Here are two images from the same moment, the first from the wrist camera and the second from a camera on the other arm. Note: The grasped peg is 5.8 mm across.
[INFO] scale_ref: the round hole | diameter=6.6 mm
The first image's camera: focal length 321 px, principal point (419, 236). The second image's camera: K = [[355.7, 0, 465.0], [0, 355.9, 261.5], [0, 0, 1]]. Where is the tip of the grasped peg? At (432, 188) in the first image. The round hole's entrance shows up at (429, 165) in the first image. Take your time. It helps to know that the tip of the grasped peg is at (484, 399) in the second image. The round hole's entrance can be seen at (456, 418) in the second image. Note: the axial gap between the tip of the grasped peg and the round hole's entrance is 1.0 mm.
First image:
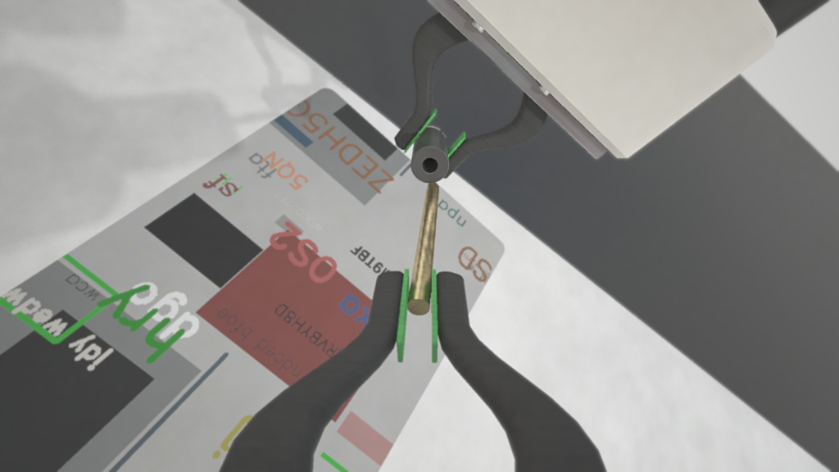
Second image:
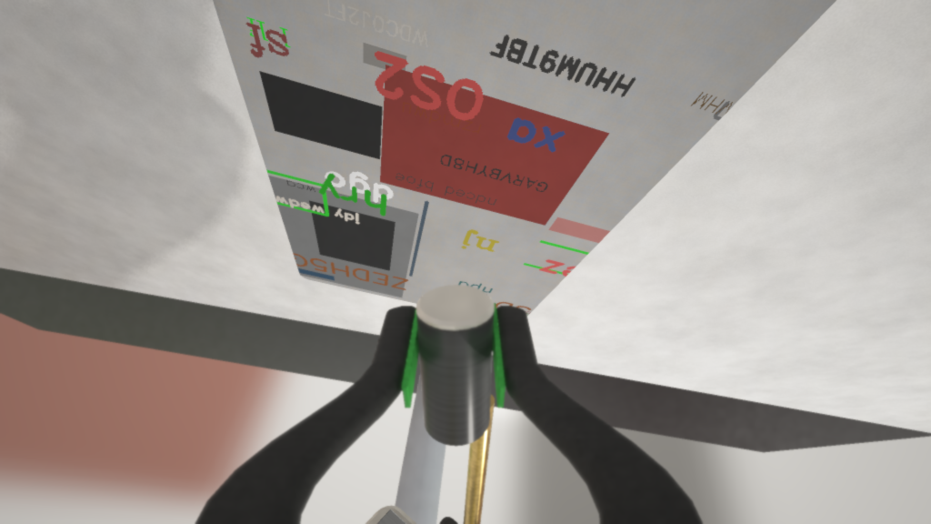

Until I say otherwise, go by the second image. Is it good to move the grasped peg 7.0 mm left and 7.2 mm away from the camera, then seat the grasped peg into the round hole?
No. That move goes the wrong way. Swing the grasped peg's back end 3° right, pivoting on its tip. Move the grasped peg 7.0 mm left and 7.2 mm towards the camera. Then push it straight in.
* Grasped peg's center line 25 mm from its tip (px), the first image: (429, 215)
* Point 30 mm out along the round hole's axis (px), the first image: (429, 196)
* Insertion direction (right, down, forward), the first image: [0.03, -0.54, 0.84]
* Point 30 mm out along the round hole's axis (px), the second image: (457, 495)
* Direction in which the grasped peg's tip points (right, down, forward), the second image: [0.05, -0.90, -0.43]
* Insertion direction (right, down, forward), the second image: [0.00, -0.91, -0.41]
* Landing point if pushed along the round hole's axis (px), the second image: (484, 396)
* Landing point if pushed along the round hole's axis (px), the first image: (432, 187)
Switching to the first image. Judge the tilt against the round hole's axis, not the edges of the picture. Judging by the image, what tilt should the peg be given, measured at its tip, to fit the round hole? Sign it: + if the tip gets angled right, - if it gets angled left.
-3°
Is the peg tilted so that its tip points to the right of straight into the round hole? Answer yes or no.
yes
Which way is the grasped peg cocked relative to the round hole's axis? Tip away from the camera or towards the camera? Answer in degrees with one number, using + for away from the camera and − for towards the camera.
0
